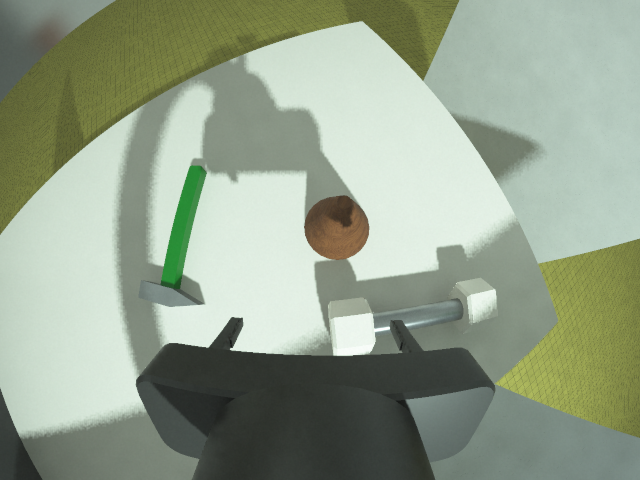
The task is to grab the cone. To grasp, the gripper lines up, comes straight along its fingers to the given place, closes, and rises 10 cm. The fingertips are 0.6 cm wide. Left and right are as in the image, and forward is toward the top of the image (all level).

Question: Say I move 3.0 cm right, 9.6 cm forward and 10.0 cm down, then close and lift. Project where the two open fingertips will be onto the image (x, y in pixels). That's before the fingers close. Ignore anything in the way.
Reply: [301, 217] and [388, 219]

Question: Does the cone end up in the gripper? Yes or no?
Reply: Yes
